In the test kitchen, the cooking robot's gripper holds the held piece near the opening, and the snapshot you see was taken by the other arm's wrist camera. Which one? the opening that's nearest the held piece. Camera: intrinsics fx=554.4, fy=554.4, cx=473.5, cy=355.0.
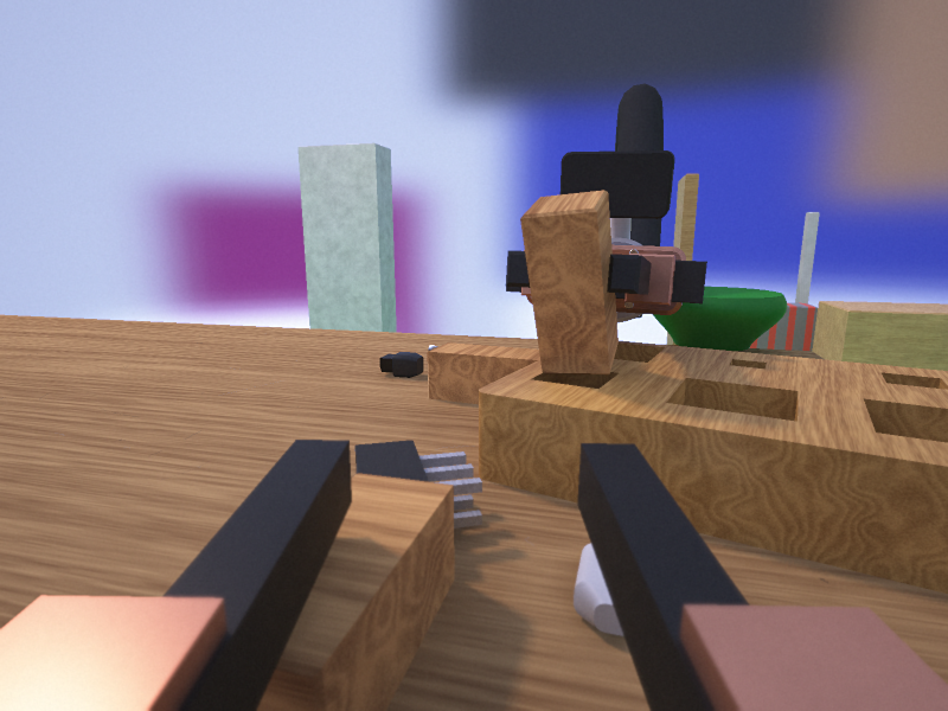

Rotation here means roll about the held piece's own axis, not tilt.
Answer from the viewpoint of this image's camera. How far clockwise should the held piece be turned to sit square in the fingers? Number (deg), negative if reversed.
1
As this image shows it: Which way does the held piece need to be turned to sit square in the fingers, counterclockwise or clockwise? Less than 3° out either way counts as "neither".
neither
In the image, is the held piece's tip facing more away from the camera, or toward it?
Away
